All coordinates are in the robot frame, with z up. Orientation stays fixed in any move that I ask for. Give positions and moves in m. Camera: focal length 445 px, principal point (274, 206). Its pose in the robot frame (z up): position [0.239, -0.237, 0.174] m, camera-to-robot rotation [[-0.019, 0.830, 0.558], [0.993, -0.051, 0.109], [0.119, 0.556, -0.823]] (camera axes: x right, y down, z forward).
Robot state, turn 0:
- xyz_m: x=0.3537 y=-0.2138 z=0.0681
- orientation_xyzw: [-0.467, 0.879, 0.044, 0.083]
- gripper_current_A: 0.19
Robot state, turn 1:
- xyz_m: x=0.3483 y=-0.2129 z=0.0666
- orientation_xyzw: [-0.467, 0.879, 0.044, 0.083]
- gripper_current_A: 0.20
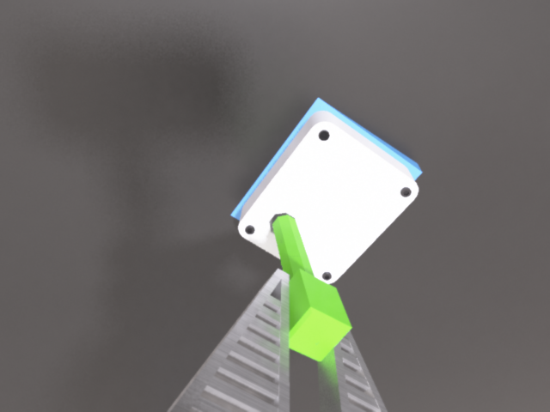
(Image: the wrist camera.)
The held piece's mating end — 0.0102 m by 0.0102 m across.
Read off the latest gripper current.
0.20 A
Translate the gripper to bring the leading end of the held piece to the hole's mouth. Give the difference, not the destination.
x=0.0009 y=-0.0007 z=-0.0021
